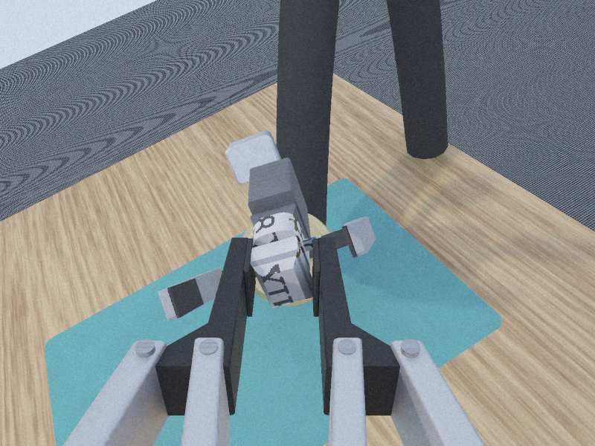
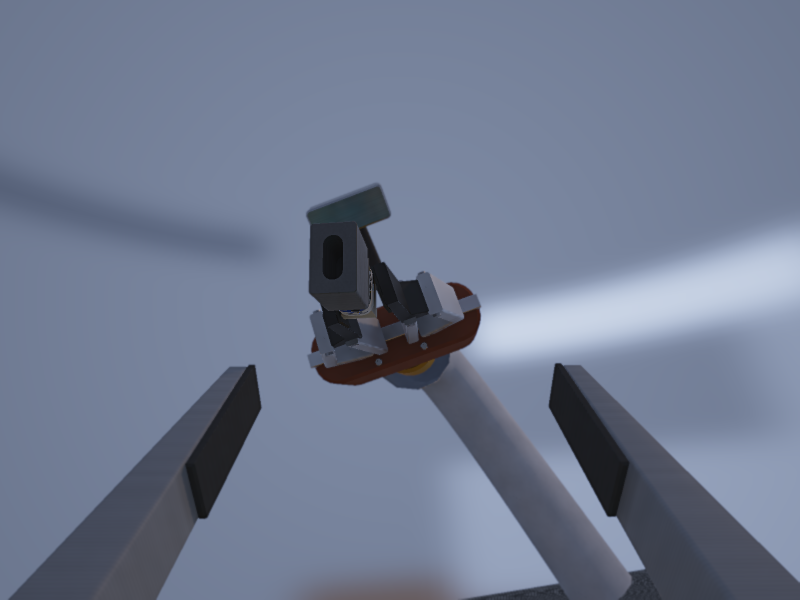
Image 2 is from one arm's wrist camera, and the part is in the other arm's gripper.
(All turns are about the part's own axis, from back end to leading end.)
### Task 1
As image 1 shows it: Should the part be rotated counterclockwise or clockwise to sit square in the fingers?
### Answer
clockwise
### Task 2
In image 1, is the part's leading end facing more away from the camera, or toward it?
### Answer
away
